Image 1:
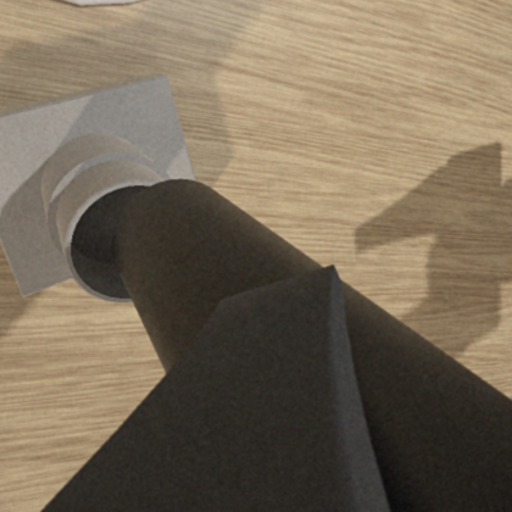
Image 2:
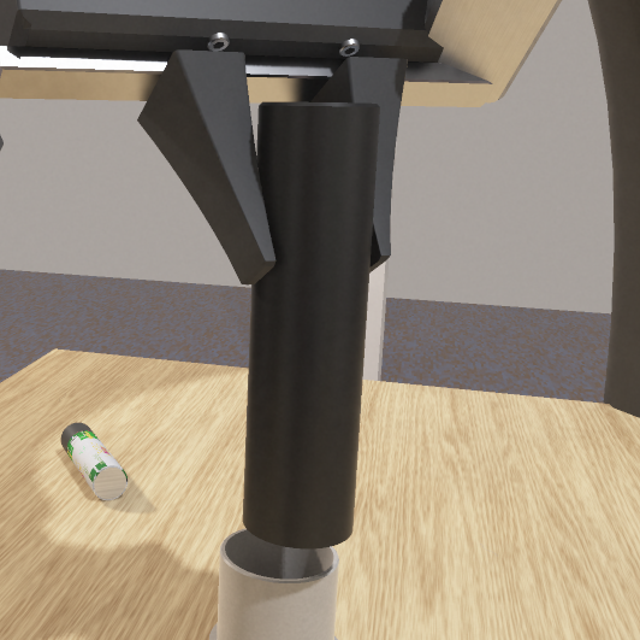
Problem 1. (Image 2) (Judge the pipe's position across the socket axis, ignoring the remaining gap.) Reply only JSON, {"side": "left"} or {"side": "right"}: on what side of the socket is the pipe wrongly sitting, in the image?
{"side": "right"}
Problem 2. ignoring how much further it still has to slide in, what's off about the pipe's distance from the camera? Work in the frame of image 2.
it's too close
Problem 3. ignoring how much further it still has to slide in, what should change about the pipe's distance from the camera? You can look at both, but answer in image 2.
make it farther
